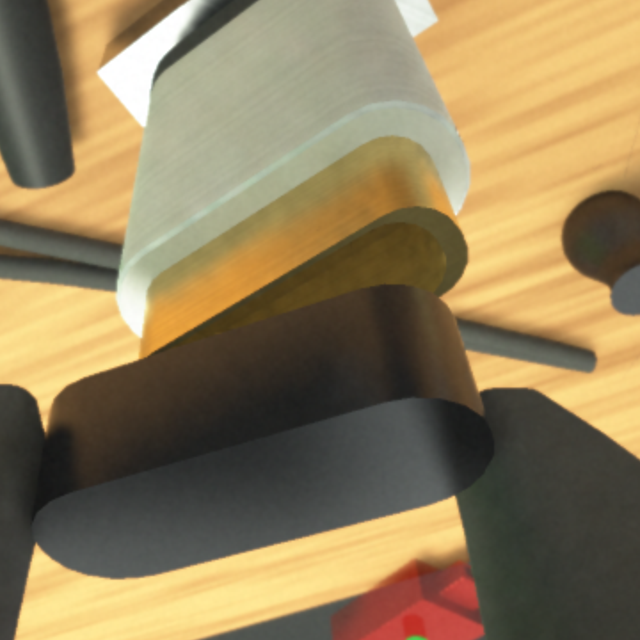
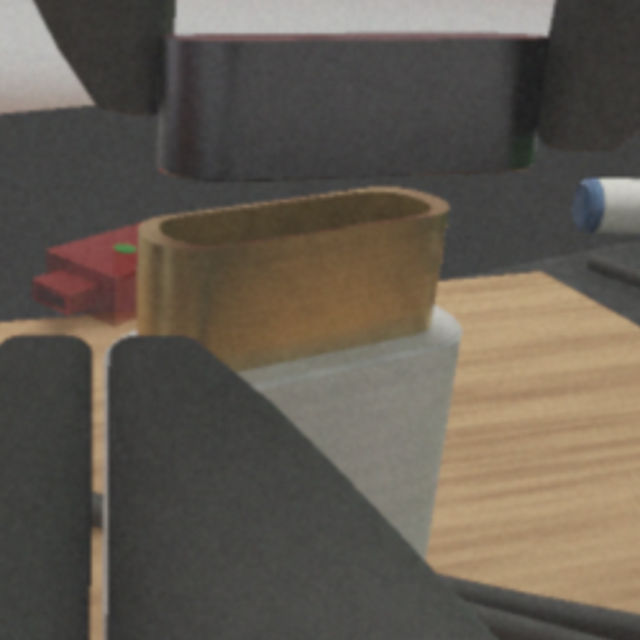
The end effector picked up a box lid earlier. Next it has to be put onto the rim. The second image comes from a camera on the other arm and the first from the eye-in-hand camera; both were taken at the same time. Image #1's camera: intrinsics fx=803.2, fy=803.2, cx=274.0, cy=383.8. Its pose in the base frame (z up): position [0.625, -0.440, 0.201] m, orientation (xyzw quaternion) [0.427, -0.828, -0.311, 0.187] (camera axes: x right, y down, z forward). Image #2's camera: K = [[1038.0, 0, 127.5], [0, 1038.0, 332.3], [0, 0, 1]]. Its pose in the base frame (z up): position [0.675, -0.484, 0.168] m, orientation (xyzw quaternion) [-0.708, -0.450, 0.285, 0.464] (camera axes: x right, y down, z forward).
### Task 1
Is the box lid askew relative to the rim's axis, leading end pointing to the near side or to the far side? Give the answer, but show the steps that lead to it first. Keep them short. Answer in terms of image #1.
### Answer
Leading end at (248,385)
10 mm back along its center line: (253,457)
If it were straight, that would be at (250,452)
The difference has a component of 6.4 px to the far side
At about 6.72 px/mm, that's 6.4 / 6.72 = 1.0 mm
Its rear end leans asin(1.0 / 10) = 6° that way, so its leading end points to the near side
Answer: near side
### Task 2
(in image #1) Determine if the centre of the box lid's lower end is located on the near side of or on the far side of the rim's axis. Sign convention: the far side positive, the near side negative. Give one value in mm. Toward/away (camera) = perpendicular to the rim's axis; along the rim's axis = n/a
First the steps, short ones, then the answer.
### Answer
Image #1: leading end at (248,385), rim at (293,325)
Image #2: leading end at (346,165), rim at (299,215)
Let g be the gap along the axis, d the offset away from image #1's camera, and s the offset to the right in image #1
s ≈ -5.3 mm
In image #1 it looks 6.0 mm out along the axis: 0.62 g + 0.78 d + 0.04 s = 6.0
In image #2 it looks 6.4 mm out along the axis: 0.96 g + 0.3 d - 0.02 s = 6.4
Solving: g = 5.4 mm, d = 3.7 mm
Answer: 3.7
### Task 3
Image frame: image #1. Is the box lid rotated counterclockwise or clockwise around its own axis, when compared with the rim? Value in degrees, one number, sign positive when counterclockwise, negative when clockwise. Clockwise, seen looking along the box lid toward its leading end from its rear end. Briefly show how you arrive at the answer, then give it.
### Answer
Across its leading end, its midline runs from (63,440) to (455,322)
Matched to the rim, that would run from (93,465) to (437,287)
So it's rolled about 14° clockwise
Answer: -14
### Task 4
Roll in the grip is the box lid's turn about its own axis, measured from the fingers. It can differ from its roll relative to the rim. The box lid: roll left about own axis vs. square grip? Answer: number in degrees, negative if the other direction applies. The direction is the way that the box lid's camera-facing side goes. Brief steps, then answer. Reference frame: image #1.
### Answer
Across its leading end, its midline runs from (63,440) to (455,322)
Square in the fingers, that would run from (35,392) to (454,377)
So it's rolled about 22° left
Answer: 22
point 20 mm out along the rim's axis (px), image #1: (306,458)
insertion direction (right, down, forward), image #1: [-0.04, -0.67, 0.74]
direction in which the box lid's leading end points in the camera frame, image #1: [-0.07, -0.74, 0.67]
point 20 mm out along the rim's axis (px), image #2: (313,45)
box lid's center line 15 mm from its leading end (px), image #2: (355,36)
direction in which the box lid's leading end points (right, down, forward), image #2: [0.00, 0.95, 0.32]
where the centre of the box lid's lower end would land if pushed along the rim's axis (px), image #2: (342,209)
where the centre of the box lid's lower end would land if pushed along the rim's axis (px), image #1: (247,352)
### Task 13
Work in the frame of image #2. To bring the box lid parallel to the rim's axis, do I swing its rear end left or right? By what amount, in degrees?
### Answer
right, 2 deg
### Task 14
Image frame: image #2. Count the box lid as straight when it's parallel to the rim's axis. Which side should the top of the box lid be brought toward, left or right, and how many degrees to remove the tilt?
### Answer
Right, 2°
